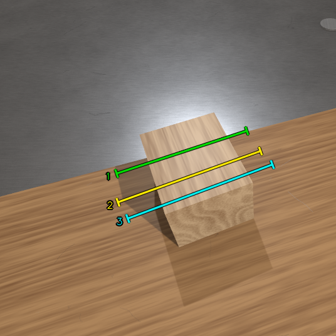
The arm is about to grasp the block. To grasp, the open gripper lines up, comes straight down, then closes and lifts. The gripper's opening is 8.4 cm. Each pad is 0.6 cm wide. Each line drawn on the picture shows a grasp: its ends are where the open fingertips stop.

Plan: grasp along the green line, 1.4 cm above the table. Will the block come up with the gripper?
Yes.
